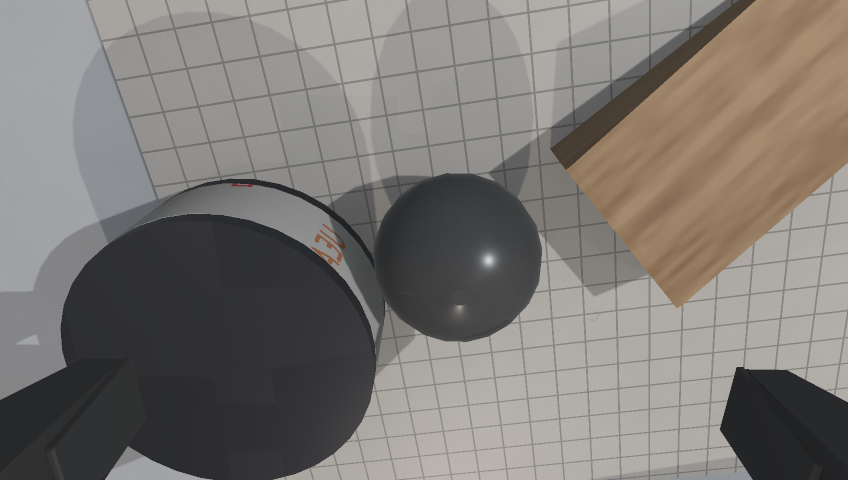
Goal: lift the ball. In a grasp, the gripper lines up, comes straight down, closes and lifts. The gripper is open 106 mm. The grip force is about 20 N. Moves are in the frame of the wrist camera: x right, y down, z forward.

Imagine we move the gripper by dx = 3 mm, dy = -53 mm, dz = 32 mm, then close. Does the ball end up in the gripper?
No.

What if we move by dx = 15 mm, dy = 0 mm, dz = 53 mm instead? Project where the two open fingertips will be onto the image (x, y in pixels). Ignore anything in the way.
(292, 337) and (677, 343)

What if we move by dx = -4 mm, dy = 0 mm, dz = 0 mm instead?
(120, 388) and (707, 398)

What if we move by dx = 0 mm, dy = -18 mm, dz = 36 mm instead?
(213, 277) and (647, 283)
